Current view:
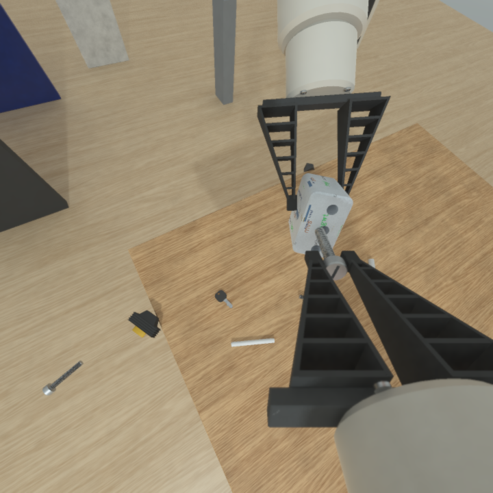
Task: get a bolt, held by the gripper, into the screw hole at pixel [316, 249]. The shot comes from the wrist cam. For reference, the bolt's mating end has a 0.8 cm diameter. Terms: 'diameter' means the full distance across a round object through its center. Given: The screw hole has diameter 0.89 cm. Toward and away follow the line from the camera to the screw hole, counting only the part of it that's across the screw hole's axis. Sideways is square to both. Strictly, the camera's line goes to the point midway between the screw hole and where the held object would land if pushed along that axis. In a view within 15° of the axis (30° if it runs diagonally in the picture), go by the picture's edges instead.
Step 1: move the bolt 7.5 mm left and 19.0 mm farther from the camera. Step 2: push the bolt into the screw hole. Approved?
Yes. It's already straight, so go ahead.
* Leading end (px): (319, 231)
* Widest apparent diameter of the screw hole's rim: 10 px
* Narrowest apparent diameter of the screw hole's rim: 8 px
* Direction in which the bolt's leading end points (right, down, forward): [0.09, -0.54, 0.84]
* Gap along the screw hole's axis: 3.4 mm
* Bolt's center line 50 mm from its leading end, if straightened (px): (333, 268)
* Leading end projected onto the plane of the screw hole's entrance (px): (318, 229)
